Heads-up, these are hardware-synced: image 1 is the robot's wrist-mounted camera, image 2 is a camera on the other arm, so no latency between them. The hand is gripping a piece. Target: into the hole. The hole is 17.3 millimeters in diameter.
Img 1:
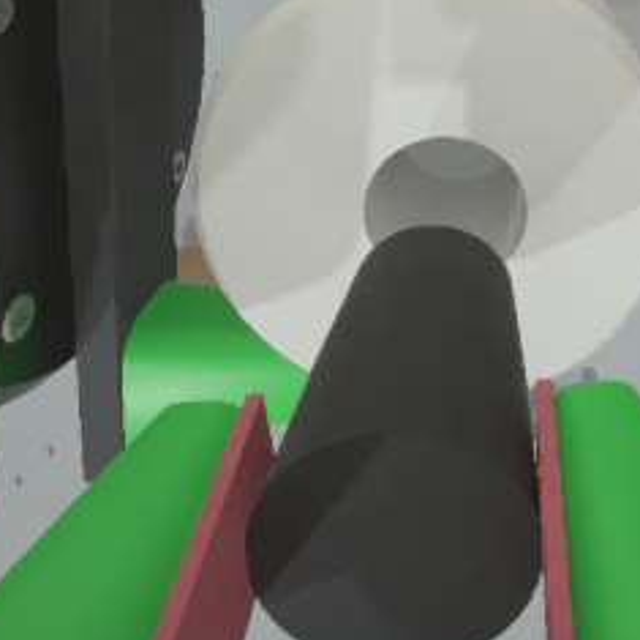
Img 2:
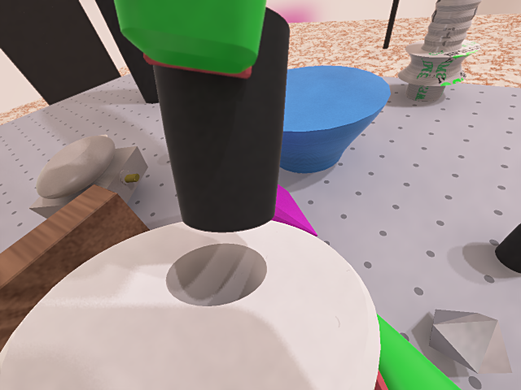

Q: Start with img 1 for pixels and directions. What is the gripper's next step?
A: Shift the piece 2.5 mm nearer to the camera. Then slide it straight in.
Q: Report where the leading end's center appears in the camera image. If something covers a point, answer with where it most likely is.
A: (433, 297)
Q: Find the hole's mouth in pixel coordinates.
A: (445, 213)
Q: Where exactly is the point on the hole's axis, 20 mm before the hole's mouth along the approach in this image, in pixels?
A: (426, 342)
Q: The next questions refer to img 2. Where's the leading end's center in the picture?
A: (229, 211)
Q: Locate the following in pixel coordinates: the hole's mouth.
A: (218, 268)
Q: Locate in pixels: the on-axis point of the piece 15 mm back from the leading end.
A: (225, 113)
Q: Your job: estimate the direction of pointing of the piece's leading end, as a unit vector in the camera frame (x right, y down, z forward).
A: [0.00, 0.95, 0.30]
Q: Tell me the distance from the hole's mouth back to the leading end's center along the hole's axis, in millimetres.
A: 10.8 mm
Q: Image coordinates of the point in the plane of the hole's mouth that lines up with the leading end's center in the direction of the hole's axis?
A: (232, 268)
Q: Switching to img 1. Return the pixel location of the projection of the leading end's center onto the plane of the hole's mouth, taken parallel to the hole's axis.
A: (442, 234)
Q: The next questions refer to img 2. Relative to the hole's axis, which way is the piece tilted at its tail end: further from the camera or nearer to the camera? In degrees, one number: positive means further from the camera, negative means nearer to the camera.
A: 0
